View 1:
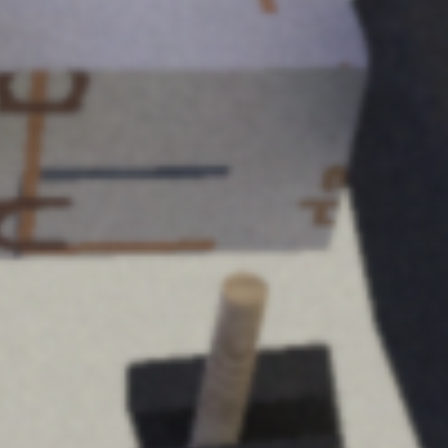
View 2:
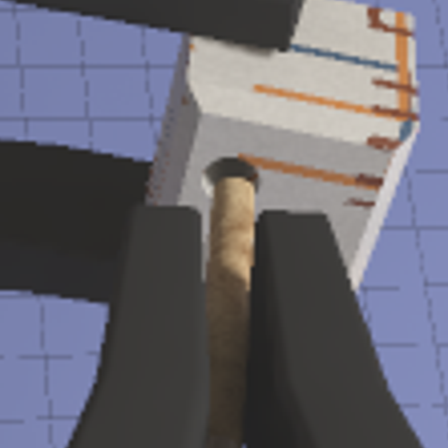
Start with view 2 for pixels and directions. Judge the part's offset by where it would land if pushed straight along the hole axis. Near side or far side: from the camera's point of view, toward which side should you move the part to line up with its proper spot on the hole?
Far side
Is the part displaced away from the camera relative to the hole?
No
